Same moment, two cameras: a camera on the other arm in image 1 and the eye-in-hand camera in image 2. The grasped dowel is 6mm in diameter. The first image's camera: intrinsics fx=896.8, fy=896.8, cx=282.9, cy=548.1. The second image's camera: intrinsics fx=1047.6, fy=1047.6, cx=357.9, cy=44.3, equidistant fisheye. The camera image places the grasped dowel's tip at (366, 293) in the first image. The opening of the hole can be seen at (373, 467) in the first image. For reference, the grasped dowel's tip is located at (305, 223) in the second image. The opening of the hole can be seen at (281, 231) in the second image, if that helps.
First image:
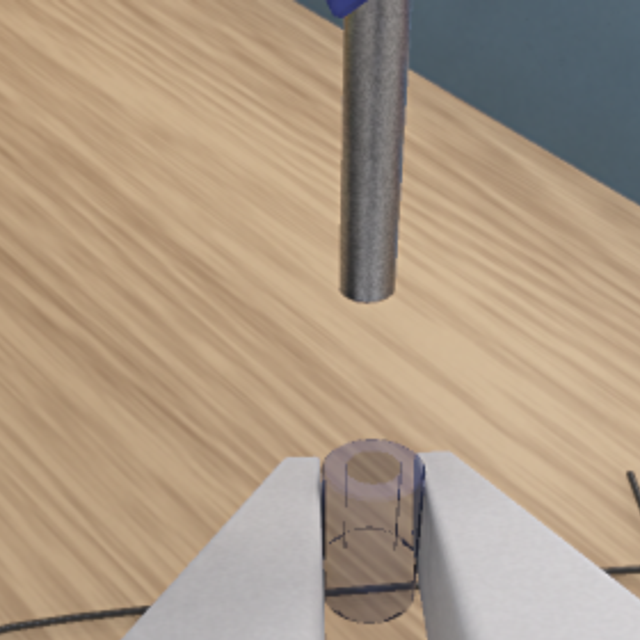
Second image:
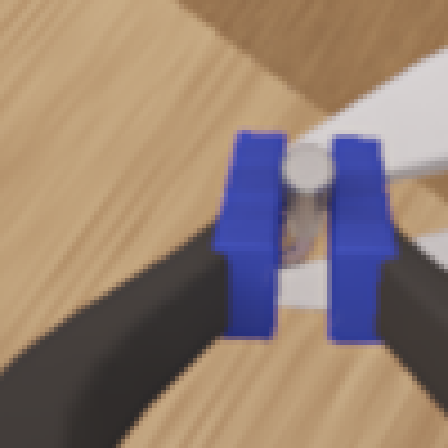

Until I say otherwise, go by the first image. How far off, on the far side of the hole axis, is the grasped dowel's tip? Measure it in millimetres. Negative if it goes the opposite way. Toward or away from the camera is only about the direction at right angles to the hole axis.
-3.7
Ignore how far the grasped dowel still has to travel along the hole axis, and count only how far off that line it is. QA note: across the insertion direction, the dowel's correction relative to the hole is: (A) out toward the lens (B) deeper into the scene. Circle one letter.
B
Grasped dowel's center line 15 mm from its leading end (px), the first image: (372, 145)
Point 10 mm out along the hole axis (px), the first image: (376, 400)
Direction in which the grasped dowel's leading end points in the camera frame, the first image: [0.02, 0.77, 0.64]
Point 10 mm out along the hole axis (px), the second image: (281, 226)
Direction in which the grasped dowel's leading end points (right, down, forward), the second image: [-0.05, 0.27, 0.96]
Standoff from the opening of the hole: 25.7 mm
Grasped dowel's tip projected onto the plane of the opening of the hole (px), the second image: (301, 237)
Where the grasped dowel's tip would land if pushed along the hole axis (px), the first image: (360, 484)
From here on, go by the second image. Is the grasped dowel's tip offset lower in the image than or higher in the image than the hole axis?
Lower
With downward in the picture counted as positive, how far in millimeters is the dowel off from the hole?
+1.0 mm
